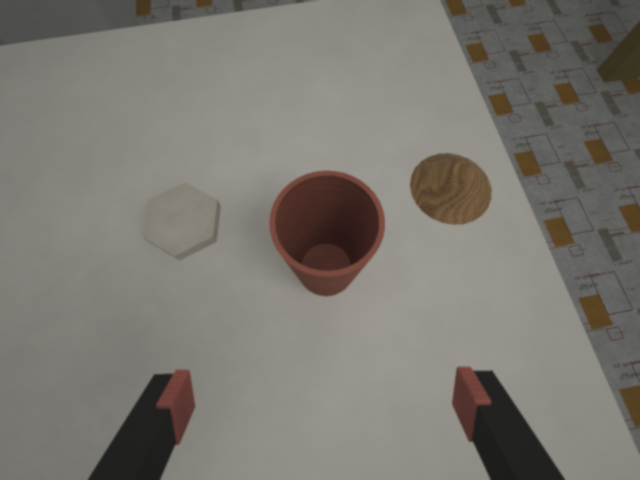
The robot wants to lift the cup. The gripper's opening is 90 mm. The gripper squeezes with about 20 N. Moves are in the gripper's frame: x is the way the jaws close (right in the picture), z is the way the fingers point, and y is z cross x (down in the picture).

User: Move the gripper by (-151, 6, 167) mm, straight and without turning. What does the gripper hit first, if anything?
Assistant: Nothing

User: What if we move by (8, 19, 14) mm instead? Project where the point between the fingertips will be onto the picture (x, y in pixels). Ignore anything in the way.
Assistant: (344, 401)

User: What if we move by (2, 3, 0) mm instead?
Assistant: (327, 393)

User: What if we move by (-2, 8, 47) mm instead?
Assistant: (319, 331)

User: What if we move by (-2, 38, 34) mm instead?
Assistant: (318, 402)
